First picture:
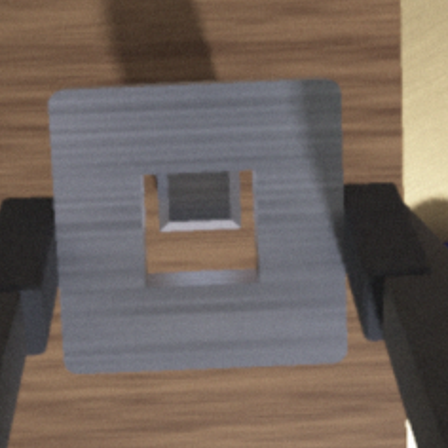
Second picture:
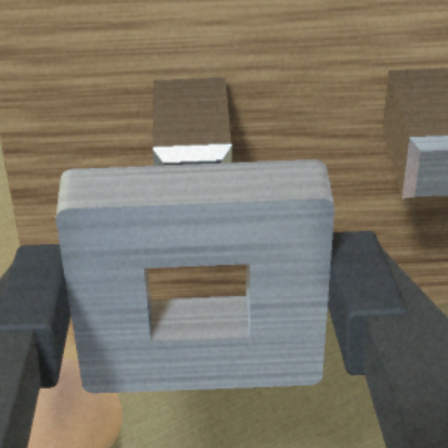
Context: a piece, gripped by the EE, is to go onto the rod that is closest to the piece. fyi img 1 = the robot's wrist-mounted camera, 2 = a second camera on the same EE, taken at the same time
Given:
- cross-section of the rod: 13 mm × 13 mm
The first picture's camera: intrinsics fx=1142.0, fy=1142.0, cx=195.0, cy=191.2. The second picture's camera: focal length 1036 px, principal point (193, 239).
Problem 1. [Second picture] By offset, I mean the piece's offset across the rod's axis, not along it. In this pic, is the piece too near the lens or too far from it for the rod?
Too near
